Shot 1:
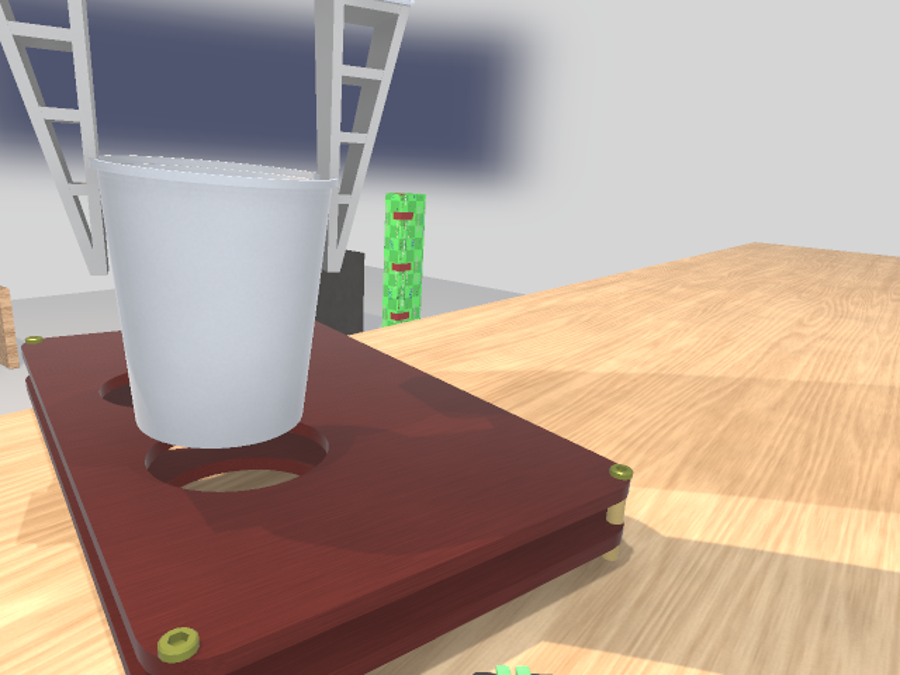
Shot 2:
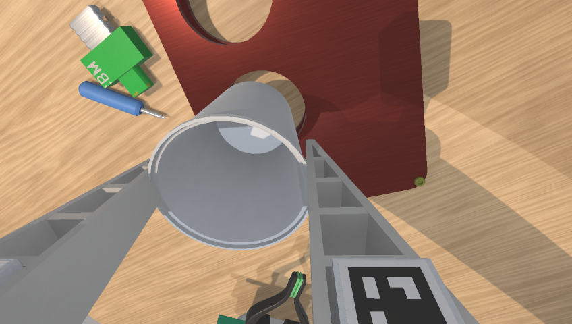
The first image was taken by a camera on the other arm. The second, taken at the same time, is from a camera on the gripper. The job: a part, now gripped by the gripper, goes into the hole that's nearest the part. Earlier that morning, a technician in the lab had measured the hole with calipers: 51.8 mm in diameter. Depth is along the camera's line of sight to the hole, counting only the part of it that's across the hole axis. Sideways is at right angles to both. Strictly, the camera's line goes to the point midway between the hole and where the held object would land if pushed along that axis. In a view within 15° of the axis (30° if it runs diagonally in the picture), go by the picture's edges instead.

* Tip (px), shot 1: [222, 412]
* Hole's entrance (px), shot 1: [240, 449]
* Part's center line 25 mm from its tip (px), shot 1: [222, 330]
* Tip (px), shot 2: [253, 120]
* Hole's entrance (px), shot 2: [263, 113]
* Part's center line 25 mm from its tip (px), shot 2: [247, 139]
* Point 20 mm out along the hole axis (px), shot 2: [259, 125]
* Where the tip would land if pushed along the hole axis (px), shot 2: [256, 113]
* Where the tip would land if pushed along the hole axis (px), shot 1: [224, 451]
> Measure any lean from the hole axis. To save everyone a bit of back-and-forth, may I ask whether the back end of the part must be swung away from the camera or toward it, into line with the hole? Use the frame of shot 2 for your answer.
Toward
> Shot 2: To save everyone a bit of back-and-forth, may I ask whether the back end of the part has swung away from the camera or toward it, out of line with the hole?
Away
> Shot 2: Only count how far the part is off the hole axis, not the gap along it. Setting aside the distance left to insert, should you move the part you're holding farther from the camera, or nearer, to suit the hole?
Nearer
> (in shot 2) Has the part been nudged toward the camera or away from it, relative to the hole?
Away from it
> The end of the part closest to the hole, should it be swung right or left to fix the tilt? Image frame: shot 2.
It should be swung right.
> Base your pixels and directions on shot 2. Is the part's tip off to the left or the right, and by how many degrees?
The left, 3°
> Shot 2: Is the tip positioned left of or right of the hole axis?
Left
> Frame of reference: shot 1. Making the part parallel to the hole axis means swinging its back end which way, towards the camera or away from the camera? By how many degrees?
3° away
